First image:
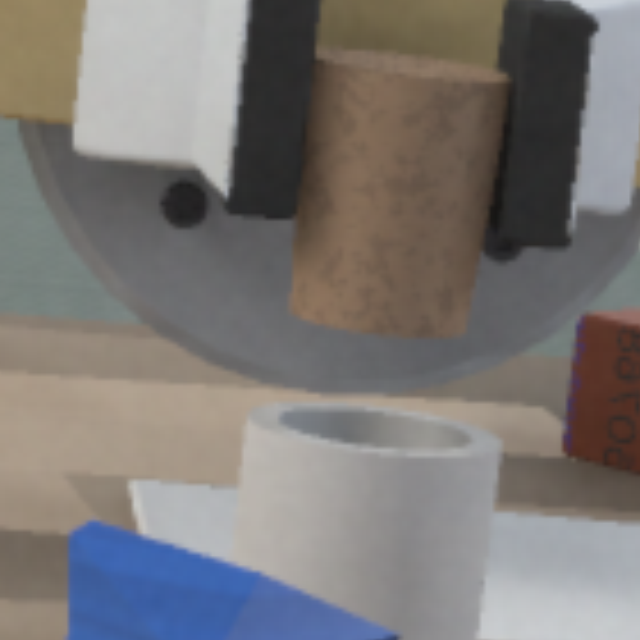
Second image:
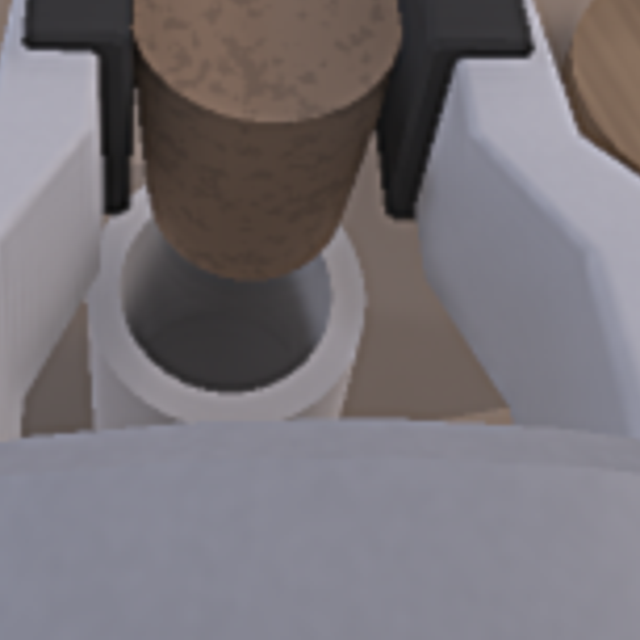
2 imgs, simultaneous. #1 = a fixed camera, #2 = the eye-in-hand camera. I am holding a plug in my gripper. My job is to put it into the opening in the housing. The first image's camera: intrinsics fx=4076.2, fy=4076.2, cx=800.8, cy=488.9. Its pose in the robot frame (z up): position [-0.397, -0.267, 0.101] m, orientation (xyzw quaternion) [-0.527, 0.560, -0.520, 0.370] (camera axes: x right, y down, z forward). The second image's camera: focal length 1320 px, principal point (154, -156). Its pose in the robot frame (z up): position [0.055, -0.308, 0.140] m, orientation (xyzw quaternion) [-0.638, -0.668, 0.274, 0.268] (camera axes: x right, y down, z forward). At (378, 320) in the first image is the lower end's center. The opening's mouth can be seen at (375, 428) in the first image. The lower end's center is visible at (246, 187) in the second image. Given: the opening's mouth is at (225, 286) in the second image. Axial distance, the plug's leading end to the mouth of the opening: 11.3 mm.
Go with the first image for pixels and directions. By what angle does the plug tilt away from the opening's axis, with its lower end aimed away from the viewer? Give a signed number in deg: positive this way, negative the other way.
0

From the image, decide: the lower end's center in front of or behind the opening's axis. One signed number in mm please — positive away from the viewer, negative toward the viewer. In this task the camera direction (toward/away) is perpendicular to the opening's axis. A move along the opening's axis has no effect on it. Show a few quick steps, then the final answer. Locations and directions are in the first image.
The first image: lower end at (378, 320), opening at (375, 428)
The second image: lower end at (246, 187), opening at (225, 286)
Let g be the gap along the axis, d the offset away from the first image's camera, and s the offset to the right in the first image
s ≈ -0.9 mm
In the first image it looks 10.5 mm out along the axis: 0.98 g + 0.18 d = 10.5
In the second image it looks 8.3 mm out along the axis: 0.45 g - 0.89 d = 8.3
Solving: g = 11.4 mm, d = -3.6 mm
Final answer: -3.6

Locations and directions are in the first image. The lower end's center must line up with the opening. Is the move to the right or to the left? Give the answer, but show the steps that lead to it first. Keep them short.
Lower end at (378, 320), opening at (375, 428)
Gap along the axis ≈ 11.3 mm
Pushed straight in, it lands at (365, 434)
Its miss has a component of 9.3 px to the left
Scale that way ≈ 10.26 px/mm
Offset = 9.3 / 10.26 = 0.9 mm
Final answer: Right
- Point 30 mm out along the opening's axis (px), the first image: (410, 127)
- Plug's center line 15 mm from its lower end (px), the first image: (396, 168)
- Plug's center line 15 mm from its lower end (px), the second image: (256, 85)
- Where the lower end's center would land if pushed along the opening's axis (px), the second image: (239, 252)
